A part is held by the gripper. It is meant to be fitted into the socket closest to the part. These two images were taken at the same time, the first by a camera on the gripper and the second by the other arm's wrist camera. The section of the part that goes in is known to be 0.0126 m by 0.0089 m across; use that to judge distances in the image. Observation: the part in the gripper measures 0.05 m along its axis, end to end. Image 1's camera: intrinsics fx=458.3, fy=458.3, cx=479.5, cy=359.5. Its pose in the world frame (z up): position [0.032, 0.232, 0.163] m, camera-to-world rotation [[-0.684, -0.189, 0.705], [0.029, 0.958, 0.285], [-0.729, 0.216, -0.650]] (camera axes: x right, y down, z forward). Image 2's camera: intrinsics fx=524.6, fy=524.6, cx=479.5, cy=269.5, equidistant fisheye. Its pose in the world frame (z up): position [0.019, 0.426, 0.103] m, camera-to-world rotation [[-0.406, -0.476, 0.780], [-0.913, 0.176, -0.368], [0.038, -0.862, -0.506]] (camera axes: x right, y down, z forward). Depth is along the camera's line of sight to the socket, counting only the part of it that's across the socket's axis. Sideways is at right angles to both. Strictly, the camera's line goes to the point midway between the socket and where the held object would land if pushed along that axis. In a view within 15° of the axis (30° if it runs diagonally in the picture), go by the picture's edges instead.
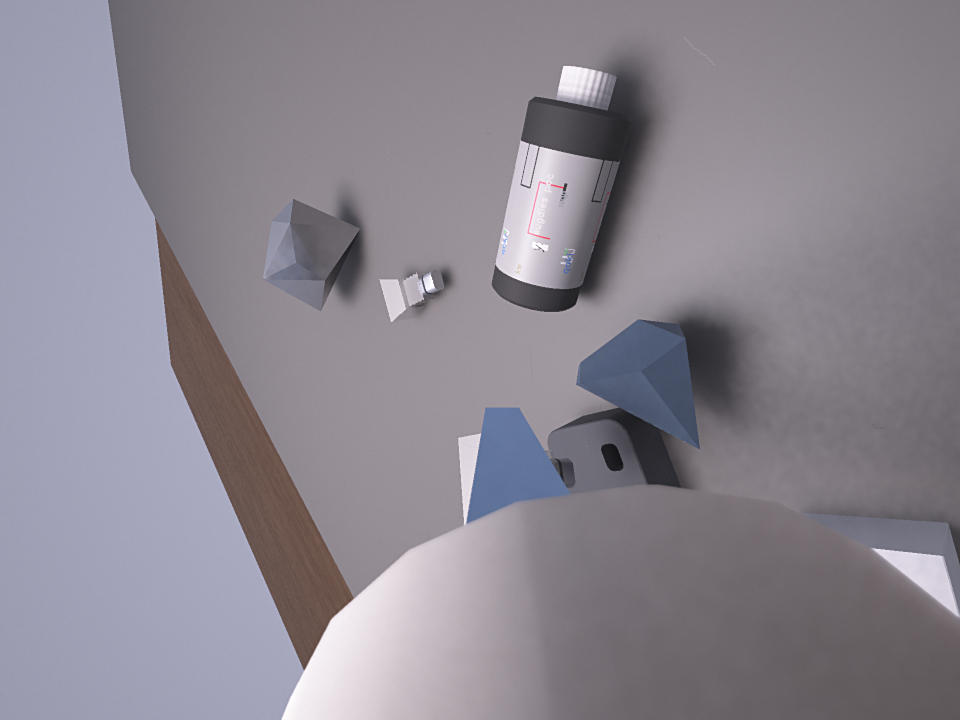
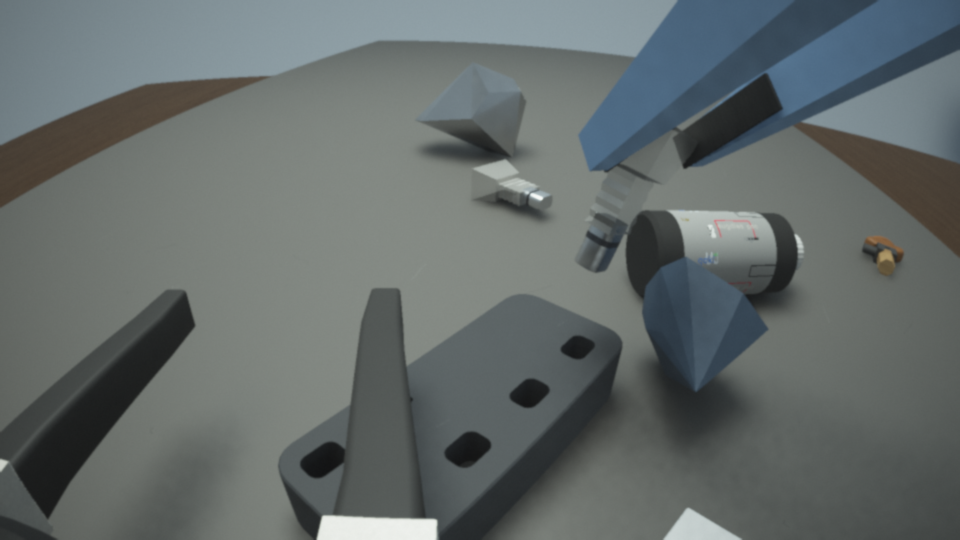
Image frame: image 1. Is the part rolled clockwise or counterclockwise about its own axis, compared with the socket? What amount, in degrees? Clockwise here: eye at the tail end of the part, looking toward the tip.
Clockwise, 2°
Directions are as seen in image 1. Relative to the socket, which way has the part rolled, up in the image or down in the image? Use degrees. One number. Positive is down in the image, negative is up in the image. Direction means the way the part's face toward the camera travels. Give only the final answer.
2
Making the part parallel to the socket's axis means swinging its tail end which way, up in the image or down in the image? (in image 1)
Down
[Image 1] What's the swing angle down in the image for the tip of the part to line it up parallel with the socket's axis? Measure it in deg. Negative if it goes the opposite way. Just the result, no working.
-14
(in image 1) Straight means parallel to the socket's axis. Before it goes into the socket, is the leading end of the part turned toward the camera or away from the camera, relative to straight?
away
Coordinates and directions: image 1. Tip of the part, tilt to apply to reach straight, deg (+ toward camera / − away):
16°
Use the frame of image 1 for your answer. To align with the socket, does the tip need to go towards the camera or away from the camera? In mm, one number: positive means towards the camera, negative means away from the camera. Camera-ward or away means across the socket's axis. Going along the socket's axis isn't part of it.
1
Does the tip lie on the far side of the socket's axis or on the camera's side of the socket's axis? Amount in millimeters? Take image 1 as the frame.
Far side, 1 mm
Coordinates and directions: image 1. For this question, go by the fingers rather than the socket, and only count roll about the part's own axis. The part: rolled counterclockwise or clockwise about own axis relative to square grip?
Counterclockwise
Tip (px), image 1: (565, 473)
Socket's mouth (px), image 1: (612, 457)
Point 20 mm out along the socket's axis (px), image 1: (586, 474)
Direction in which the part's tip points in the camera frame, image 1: [0.69, 0.14, 0.71]
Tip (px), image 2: (590, 265)
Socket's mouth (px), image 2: (577, 347)
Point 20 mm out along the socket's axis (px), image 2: (586, 298)
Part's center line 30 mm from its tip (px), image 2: (630, 180)
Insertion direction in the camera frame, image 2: [-0.04, 0.86, 0.51]
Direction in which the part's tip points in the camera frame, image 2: [-0.36, 0.86, 0.35]
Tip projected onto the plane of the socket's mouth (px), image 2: (577, 338)
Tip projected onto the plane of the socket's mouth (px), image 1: (604, 449)
